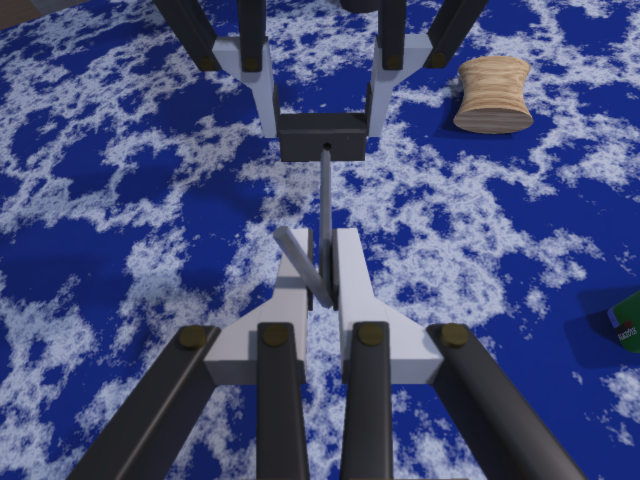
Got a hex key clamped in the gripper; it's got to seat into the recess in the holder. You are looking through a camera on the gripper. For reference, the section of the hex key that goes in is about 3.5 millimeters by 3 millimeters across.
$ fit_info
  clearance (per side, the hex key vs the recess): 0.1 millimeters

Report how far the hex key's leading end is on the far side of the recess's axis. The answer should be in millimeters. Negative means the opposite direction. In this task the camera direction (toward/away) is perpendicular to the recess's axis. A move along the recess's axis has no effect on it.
-7
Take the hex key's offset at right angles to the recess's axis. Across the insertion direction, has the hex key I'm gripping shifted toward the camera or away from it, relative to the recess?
It has shifted toward the camera.
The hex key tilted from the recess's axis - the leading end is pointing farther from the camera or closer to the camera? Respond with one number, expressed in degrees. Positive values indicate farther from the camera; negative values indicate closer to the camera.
0
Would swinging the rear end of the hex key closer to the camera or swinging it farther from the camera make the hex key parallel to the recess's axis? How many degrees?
0°
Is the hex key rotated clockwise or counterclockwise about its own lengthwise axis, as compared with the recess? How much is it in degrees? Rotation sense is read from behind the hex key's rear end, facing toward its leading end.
Can't tell exactly from this view: somewhere between 1° counterclockwise and 32° counterclockwise. I'd look again from closer, or from another side.
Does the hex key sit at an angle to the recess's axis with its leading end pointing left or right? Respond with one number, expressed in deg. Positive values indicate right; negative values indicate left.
1
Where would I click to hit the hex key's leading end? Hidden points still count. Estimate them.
(325, 154)
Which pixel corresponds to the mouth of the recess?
(326, 147)
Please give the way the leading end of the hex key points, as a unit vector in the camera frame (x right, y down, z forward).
[0.01, -0.69, 0.72]
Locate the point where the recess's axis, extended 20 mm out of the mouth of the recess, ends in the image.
(327, 174)
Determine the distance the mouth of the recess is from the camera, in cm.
14.9 cm
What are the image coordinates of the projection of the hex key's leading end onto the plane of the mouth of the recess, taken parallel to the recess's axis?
(325, 131)
